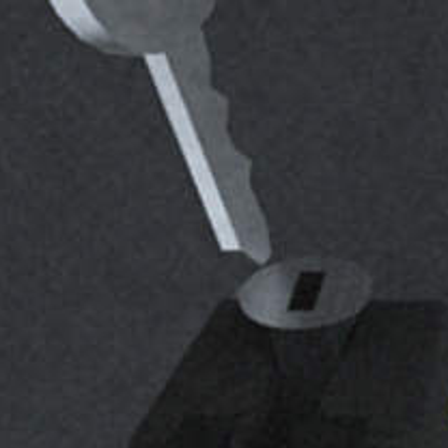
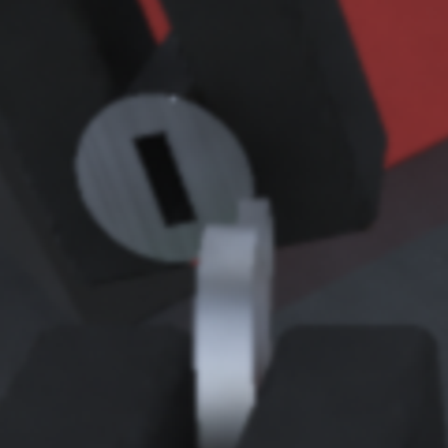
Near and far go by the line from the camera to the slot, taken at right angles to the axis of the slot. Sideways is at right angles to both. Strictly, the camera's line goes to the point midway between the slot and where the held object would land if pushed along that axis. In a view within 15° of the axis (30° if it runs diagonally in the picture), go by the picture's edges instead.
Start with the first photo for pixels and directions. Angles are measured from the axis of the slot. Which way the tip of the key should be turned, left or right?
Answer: It should be turned to the left.
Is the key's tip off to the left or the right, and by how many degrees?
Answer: The right, 8°
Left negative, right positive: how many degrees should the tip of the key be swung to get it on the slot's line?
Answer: -8°
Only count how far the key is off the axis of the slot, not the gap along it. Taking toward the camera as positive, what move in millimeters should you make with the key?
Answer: 6.0 mm
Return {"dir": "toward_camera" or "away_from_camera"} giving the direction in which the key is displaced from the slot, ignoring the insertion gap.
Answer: {"dir": "away_from_camera"}
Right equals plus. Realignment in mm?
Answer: 3.8 mm
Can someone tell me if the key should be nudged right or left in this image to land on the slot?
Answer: It should be nudged right.
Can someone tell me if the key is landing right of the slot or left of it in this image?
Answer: It's landing left of it.
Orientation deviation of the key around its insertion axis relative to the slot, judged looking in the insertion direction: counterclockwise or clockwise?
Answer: clockwise
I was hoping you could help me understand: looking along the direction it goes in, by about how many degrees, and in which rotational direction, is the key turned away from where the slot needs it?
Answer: 16° clockwise
